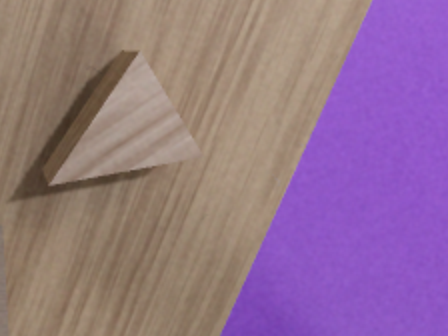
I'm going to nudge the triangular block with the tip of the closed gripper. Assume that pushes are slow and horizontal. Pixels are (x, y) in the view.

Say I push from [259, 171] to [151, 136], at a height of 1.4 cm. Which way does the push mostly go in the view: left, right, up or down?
left

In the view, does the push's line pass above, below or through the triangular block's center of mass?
Through it

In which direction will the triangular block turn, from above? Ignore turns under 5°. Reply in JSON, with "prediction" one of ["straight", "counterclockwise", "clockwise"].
{"prediction": "straight"}
